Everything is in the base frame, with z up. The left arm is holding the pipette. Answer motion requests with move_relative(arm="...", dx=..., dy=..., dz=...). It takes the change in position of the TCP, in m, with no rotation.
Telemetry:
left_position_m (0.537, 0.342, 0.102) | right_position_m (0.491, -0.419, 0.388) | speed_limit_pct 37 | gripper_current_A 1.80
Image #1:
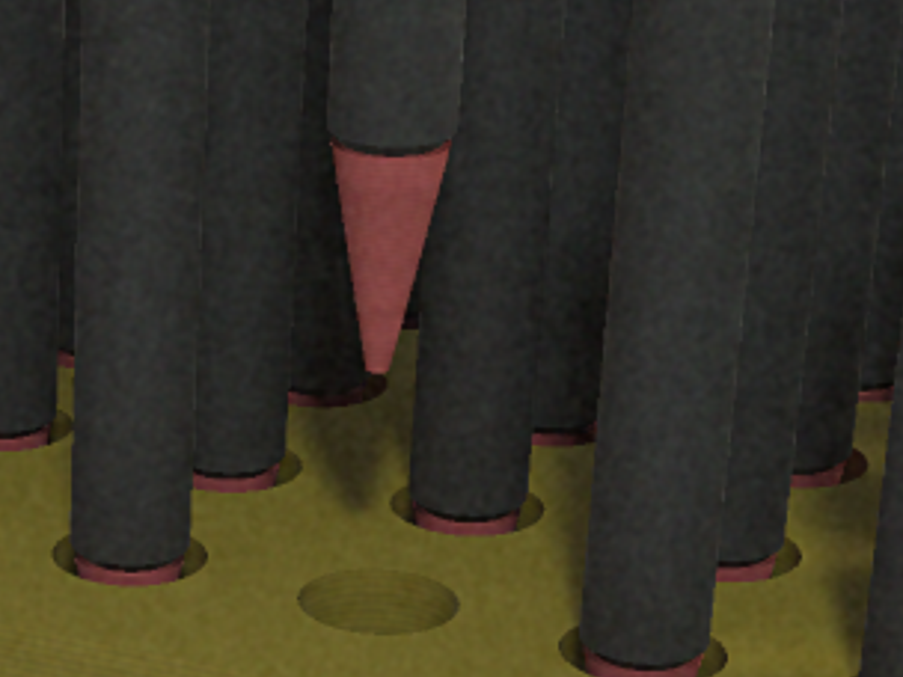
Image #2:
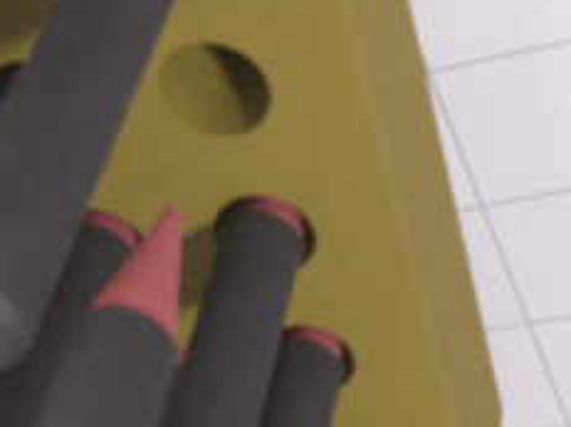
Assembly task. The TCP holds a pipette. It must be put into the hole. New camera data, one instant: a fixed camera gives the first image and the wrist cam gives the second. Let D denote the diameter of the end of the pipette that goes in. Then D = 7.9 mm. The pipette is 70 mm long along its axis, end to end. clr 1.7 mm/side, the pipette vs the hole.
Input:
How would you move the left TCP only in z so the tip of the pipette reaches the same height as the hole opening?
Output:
move_relative(arm="left", dx=0.000, dy=0.000, dz=-0.017)
